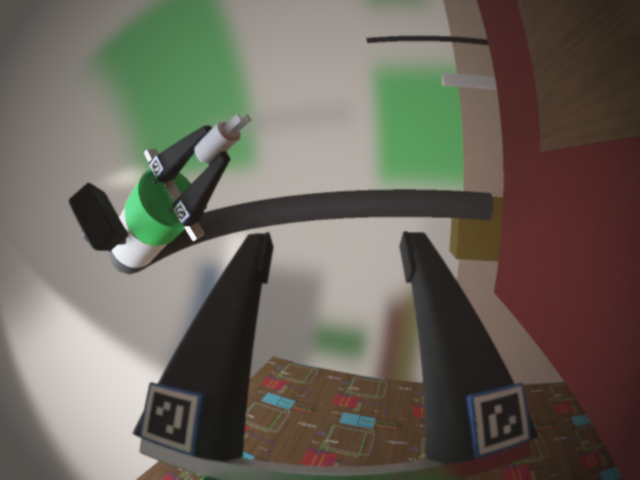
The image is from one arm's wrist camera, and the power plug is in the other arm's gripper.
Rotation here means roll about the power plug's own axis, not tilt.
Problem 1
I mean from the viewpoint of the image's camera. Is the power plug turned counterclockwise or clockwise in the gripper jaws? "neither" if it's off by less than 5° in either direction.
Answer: neither
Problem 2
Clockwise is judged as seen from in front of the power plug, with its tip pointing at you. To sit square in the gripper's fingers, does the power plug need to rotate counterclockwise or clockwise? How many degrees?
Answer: 0°
